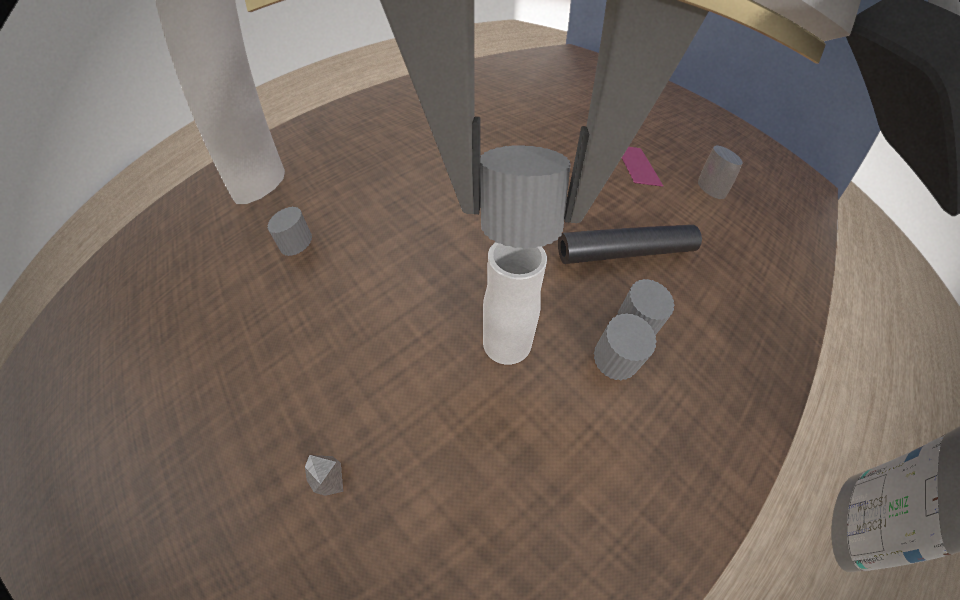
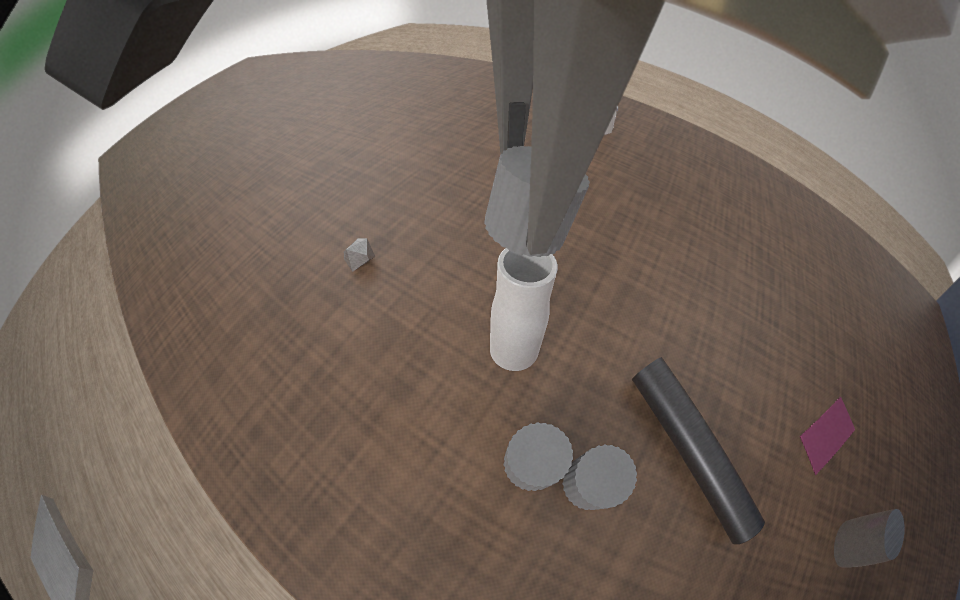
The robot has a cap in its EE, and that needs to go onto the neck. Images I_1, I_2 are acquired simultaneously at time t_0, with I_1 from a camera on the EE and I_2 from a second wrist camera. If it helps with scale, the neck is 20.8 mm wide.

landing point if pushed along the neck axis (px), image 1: (518, 261)
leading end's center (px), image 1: (522, 225)
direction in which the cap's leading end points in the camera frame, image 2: [-0.19, 0.62, 0.76]
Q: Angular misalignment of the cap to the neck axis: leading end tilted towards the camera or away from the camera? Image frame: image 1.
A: towards
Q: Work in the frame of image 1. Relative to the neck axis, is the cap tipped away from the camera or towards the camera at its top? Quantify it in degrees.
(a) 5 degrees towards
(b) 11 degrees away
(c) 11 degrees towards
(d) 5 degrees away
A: b
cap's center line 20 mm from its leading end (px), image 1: (524, 164)
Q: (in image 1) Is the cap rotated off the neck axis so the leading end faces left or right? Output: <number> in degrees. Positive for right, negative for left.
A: 3
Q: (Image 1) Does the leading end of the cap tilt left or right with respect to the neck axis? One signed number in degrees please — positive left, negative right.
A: -3
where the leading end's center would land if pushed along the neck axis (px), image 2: (520, 264)
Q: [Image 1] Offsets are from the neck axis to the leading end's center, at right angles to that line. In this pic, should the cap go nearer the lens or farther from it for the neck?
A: Farther
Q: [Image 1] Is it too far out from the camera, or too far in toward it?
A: Too far in toward the camera, 2.7 mm.
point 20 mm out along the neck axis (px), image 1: (522, 211)
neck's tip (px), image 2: (527, 263)
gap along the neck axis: 16.8 mm
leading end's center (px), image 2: (524, 228)
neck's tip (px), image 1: (517, 255)
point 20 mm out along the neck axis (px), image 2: (534, 219)
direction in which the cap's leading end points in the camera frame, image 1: [0.01, 0.72, 0.69]
